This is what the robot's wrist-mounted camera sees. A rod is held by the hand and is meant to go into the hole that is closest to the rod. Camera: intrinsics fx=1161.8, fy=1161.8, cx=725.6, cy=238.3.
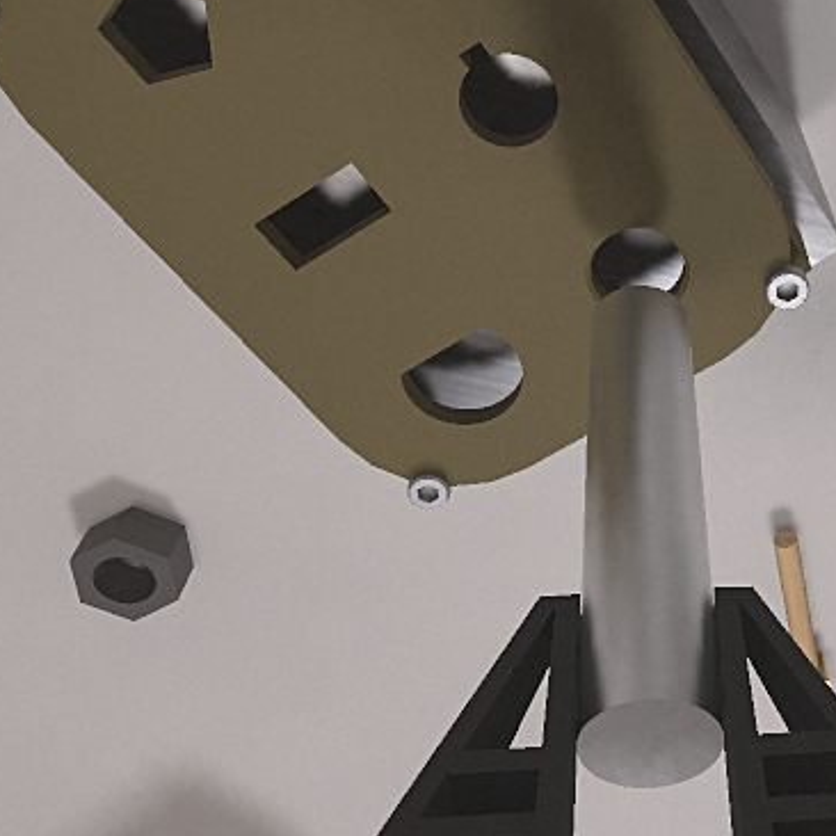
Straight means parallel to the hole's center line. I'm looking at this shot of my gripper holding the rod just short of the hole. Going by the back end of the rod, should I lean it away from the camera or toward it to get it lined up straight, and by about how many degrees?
Toward the camera, 6°
